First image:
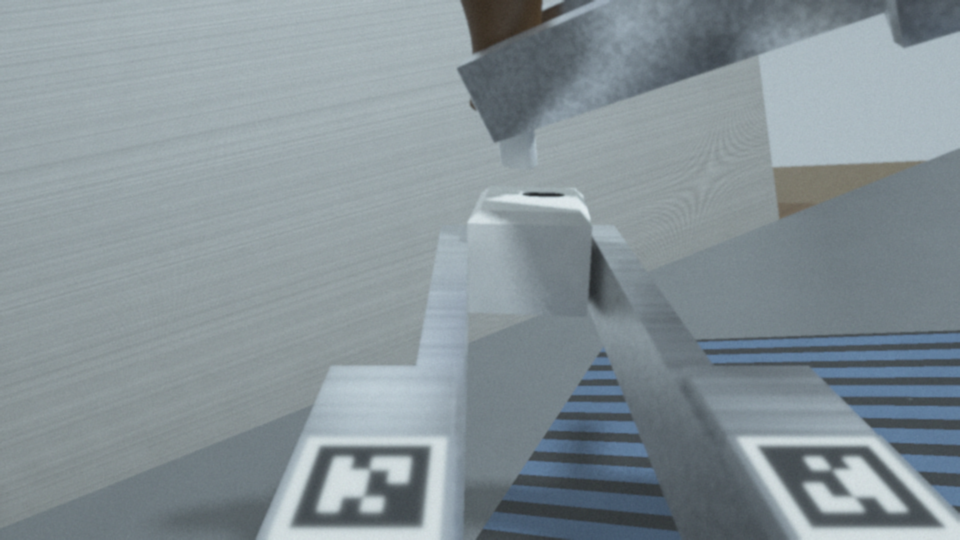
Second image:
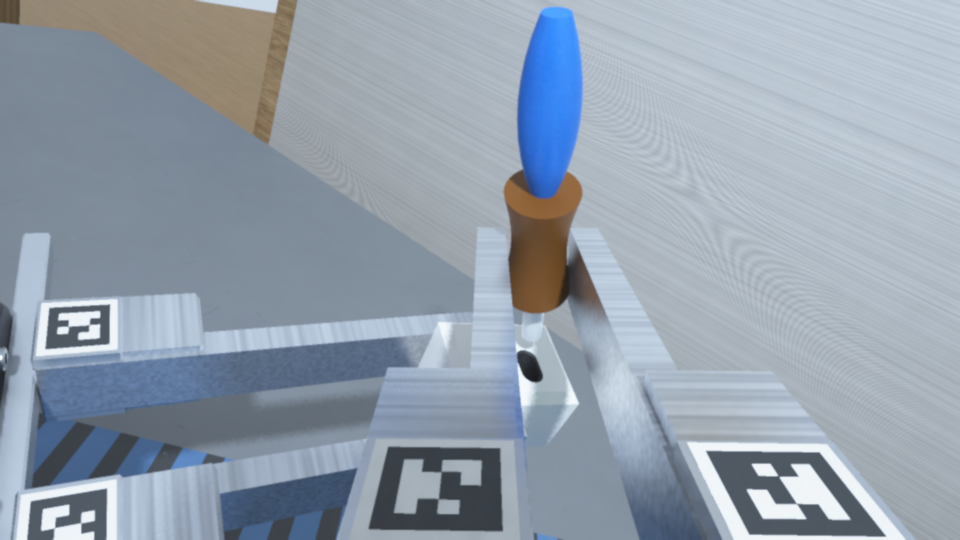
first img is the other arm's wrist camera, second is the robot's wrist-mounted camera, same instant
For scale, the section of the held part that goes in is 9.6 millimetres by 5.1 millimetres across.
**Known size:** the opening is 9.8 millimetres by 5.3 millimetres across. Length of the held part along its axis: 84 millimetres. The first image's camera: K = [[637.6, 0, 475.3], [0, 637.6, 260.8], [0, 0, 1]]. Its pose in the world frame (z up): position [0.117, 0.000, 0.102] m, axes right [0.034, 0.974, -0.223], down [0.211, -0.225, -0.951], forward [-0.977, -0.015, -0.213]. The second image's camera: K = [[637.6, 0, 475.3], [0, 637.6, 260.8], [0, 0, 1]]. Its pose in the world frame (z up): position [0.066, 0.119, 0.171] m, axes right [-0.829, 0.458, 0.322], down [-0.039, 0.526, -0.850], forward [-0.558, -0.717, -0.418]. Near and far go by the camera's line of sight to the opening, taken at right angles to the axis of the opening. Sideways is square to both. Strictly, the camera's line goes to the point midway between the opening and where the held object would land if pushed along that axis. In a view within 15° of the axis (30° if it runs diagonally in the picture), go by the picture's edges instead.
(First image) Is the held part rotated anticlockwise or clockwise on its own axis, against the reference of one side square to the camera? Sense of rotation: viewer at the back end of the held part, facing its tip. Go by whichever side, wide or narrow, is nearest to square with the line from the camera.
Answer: clockwise

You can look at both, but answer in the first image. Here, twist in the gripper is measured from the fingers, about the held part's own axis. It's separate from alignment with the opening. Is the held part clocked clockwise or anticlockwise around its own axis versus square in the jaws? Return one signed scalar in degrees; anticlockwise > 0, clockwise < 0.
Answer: -10

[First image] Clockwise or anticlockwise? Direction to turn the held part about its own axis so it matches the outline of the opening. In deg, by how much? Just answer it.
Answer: anticlockwise, 27 degrees

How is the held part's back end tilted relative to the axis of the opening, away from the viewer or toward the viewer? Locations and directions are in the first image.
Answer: toward

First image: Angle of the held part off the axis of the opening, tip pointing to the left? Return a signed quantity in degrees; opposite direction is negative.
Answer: -6

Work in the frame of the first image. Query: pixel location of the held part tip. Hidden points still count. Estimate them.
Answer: (518,163)

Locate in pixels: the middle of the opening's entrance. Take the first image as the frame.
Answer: (543,194)

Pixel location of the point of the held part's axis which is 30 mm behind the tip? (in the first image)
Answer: (506,42)

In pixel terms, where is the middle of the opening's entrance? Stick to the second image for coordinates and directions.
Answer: (529,365)

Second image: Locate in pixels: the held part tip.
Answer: (532,329)

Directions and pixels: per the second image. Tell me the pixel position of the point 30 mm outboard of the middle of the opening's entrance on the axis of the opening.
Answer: (578,289)

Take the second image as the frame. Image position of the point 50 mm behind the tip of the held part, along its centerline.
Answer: (544,169)

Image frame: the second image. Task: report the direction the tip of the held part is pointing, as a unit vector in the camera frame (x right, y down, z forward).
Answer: [0.00, 0.76, 0.65]

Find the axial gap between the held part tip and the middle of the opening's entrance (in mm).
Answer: 7.6 mm

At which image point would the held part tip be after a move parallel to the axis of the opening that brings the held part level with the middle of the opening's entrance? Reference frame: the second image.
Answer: (521,347)

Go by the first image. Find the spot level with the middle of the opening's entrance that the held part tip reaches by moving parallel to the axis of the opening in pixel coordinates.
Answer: (518,194)
